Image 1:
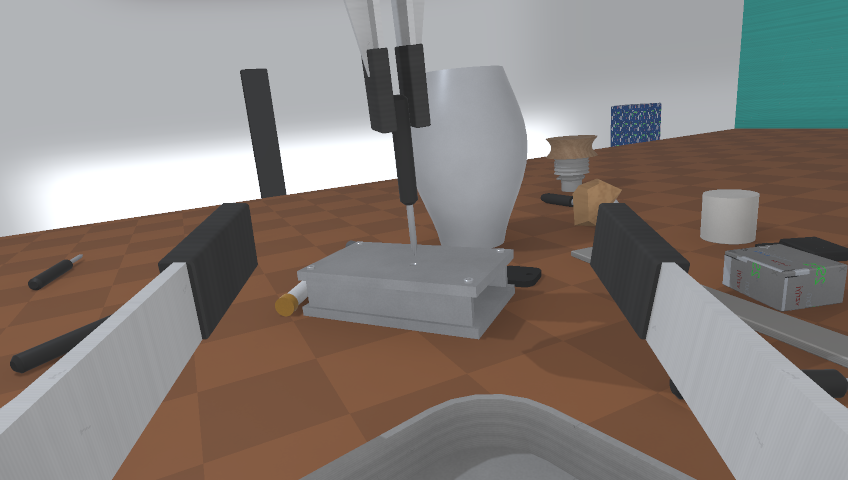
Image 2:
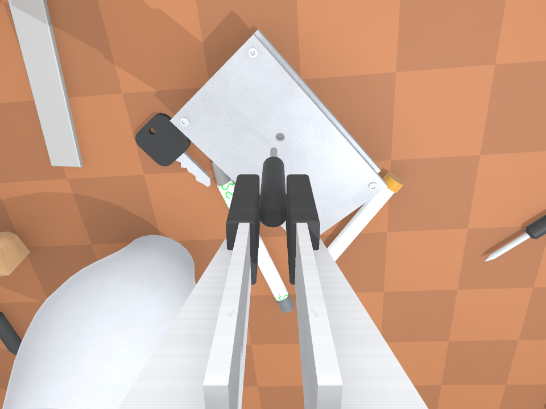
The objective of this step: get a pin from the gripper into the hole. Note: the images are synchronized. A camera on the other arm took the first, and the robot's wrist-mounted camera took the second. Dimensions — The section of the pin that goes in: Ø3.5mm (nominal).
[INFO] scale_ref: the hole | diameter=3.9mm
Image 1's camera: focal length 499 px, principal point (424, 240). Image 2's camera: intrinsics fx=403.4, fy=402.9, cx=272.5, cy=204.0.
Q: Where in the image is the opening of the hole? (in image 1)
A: (413, 264)

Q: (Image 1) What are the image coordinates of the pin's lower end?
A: (415, 256)

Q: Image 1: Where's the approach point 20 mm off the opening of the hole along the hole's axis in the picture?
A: (409, 227)

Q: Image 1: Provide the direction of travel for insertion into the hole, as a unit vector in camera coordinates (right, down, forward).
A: [0.08, 0.96, 0.26]

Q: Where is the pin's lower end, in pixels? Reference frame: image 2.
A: (273, 147)

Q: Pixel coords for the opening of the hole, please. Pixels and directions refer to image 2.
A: (280, 137)

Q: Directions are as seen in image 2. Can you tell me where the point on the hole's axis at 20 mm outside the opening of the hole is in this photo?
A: (278, 151)

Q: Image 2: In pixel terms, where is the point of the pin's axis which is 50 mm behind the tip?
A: (273, 180)

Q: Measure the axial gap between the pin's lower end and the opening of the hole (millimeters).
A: 2.9 mm

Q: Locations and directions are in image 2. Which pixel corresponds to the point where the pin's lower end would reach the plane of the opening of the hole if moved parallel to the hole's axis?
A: (274, 145)

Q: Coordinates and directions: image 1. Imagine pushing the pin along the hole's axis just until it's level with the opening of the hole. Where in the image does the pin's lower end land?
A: (415, 261)

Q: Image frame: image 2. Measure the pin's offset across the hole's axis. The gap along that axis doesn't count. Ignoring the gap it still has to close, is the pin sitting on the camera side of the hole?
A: No

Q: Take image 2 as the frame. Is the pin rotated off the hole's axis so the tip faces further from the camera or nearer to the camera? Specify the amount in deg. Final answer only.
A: Further, 6°

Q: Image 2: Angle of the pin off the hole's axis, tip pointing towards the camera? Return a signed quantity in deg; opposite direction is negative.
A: -6

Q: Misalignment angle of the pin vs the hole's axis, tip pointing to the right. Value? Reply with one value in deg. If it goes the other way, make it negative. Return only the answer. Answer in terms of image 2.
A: -2

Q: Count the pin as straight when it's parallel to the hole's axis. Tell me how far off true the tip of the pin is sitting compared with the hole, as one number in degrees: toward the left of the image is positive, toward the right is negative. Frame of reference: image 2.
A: 2°
